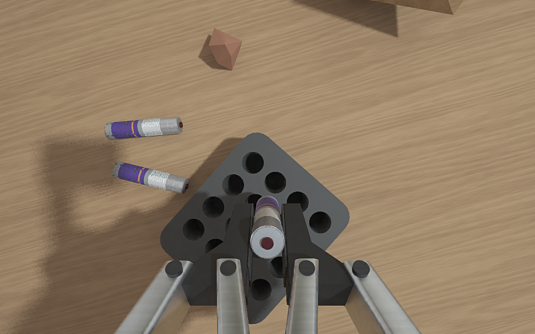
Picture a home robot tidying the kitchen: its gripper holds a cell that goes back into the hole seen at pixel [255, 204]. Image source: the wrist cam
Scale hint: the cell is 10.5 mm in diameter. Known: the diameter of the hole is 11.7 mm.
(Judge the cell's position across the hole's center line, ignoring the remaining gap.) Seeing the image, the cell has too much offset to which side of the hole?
The right
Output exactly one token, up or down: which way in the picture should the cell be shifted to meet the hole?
down
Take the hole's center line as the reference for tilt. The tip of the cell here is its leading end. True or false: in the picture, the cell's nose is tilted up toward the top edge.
True
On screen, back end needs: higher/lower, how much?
Higher, 6°
